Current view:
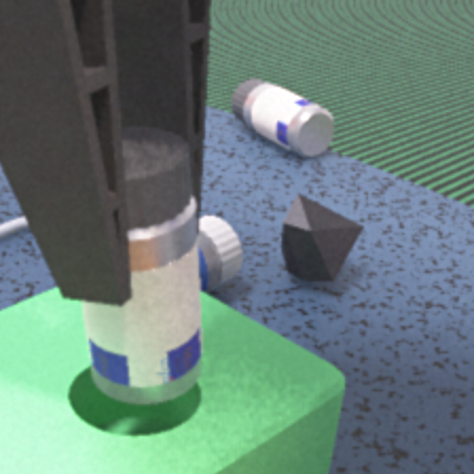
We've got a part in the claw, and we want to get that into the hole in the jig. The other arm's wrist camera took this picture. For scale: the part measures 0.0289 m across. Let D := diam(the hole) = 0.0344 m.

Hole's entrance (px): (134, 393)
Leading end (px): (147, 372)
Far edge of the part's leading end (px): (147, 343)
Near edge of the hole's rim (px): (133, 436)
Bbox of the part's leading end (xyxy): [100, 343, 194, 404]
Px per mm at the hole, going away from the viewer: 2.4
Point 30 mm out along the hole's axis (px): (134, 292)
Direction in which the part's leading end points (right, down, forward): [0.13, 0.78, 0.62]
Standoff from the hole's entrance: 2.6 mm
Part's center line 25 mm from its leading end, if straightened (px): (148, 289)
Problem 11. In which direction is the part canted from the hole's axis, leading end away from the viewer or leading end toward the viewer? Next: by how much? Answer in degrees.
4° away
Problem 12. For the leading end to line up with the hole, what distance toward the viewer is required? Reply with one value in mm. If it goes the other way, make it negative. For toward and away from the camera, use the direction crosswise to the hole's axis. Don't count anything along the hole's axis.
+5.7
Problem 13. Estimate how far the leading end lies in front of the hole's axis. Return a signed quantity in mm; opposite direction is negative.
-5.7
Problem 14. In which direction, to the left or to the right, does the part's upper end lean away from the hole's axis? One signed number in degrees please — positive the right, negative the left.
-4
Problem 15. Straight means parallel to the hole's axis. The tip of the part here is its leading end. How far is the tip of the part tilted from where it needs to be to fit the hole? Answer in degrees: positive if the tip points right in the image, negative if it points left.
+4°
